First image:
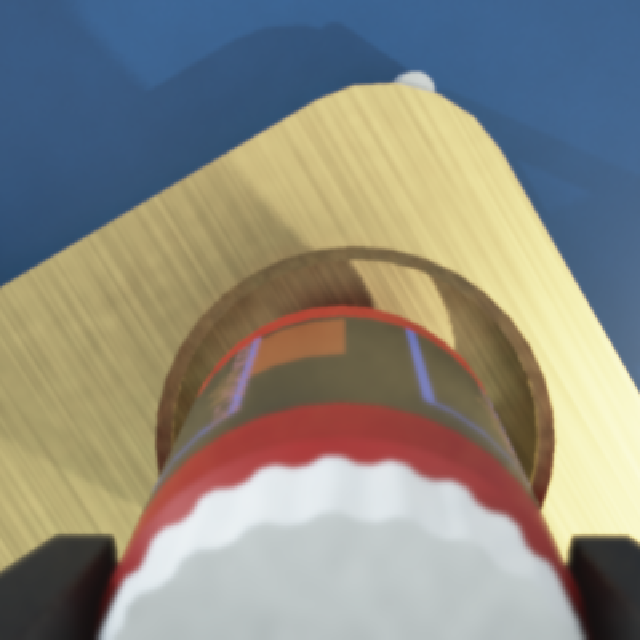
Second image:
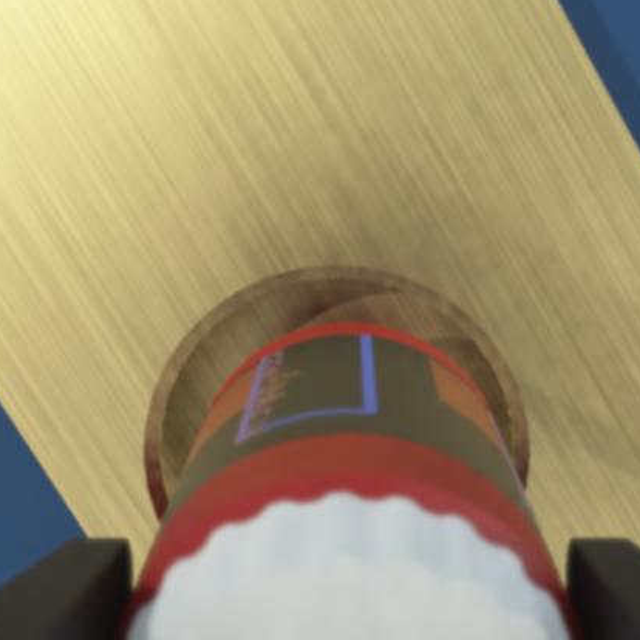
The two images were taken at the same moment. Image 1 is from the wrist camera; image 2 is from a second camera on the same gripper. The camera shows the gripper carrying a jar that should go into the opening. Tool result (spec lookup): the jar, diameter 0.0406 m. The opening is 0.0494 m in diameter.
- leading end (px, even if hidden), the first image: [342, 458]
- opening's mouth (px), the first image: [355, 444]
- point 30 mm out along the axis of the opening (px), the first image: [358, 524]
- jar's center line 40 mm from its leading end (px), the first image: [342, 582]
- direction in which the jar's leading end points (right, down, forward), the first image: [0.00, -0.14, 0.99]
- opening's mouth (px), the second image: [336, 456]
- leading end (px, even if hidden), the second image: [349, 468]
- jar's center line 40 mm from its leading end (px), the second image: [349, 600]
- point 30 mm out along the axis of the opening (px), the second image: [333, 541]
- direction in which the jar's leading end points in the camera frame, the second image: [0.00, -0.16, 0.99]
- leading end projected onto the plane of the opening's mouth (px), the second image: [349, 455]
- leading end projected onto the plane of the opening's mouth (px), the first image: [342, 445]
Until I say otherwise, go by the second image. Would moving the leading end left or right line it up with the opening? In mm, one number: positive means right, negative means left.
-1.7
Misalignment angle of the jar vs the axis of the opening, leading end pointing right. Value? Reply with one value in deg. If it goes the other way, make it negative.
0
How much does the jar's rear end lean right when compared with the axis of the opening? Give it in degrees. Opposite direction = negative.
0
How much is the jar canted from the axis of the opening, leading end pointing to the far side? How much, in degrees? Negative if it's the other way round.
0
